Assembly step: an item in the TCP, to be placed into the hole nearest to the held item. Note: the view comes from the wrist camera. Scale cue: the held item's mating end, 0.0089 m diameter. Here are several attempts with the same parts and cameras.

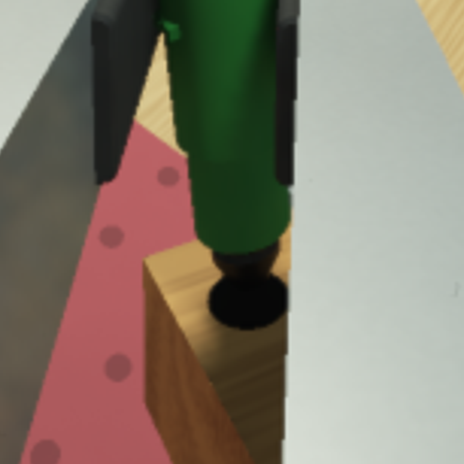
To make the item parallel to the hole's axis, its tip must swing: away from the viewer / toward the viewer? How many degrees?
3° away

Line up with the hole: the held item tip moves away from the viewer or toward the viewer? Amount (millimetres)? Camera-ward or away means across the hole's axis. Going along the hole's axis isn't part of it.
3.1 mm toward

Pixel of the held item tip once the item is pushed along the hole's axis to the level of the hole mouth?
(249, 280)

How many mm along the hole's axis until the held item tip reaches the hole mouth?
0.4 mm

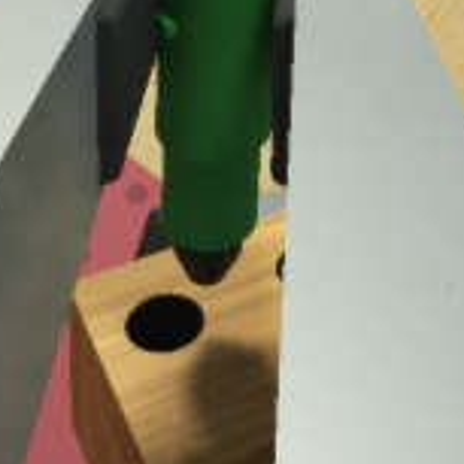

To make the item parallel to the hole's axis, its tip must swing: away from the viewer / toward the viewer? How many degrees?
0°

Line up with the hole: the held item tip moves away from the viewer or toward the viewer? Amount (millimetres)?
0.9 mm away

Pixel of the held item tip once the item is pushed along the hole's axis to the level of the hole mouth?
(206, 323)

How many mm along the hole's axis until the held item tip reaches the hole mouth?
7.7 mm

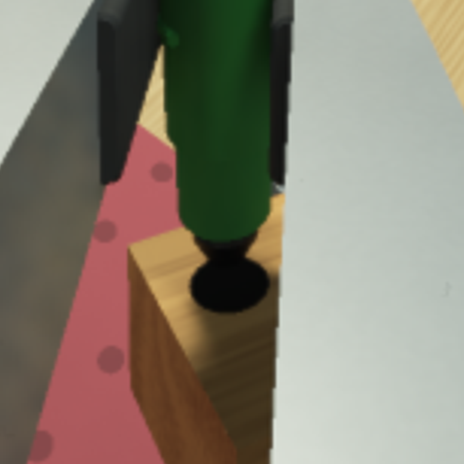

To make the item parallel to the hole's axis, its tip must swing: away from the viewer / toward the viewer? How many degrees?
5° toward

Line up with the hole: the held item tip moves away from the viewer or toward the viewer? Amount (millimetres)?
4.5 mm toward

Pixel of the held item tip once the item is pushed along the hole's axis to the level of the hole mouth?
(226, 258)

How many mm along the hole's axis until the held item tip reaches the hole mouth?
0.7 mm

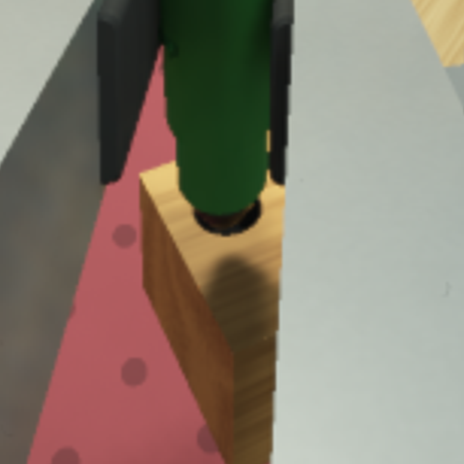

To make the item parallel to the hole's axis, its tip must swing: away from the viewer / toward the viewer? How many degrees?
10° toward

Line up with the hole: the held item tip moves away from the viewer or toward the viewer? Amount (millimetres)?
7.1 mm away

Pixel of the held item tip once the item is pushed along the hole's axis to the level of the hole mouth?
(223, 246)

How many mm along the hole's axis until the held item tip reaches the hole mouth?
6.0 mm

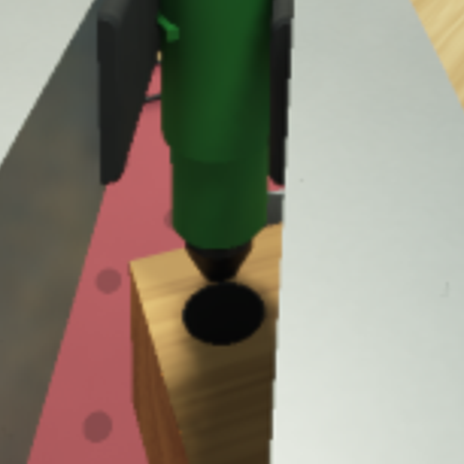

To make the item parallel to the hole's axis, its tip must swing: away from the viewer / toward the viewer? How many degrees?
0°

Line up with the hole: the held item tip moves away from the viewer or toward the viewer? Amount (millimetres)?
5.6 mm toward

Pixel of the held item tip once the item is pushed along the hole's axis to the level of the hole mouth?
(219, 279)

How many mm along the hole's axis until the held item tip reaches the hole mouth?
1.7 mm

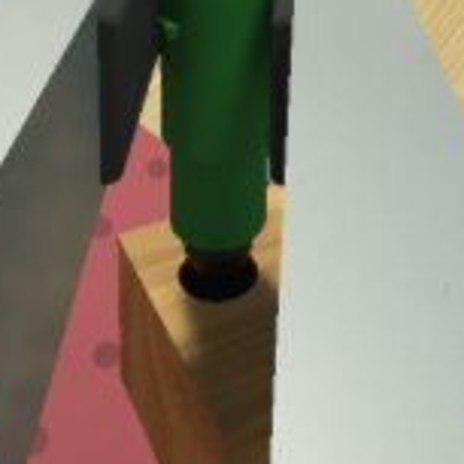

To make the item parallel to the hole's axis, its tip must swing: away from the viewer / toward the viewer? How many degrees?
0°

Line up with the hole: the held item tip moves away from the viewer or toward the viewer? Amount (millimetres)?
0.0 mm

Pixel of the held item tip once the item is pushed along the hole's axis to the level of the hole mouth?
(218, 272)

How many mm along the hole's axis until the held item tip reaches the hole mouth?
0.2 mm

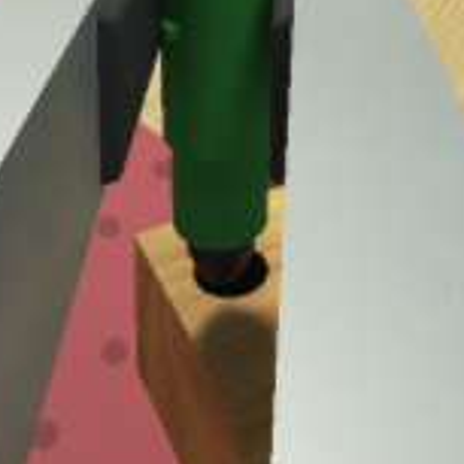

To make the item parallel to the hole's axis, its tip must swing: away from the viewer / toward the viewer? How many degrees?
0°

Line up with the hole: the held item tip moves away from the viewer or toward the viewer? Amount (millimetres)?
5.8 mm away

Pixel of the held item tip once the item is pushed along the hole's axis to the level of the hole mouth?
(221, 302)

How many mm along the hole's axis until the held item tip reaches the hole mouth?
4.8 mm

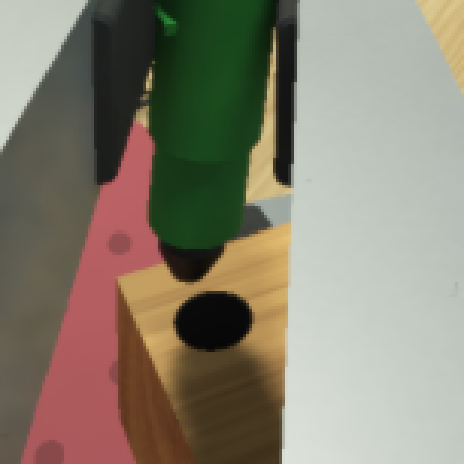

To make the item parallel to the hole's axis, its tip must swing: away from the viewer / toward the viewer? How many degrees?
1° toward

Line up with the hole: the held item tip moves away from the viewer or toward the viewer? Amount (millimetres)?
0.5 mm toward

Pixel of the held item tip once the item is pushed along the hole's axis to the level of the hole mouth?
(189, 318)

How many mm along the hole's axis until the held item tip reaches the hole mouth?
7.5 mm
